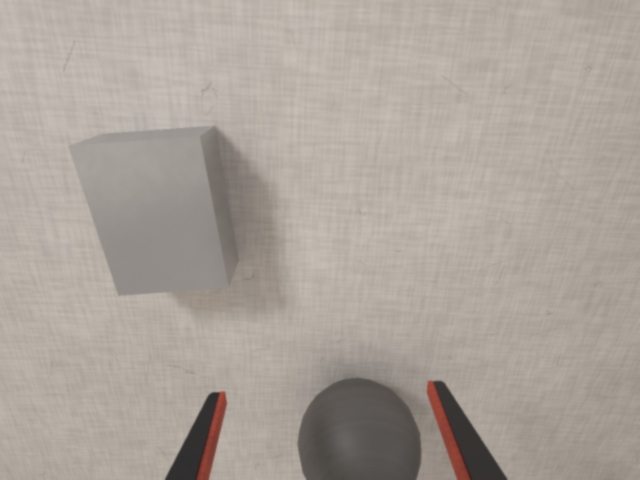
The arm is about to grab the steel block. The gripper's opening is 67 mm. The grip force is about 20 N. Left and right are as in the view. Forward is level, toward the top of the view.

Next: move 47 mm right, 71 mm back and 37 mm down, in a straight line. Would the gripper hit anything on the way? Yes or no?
Yes
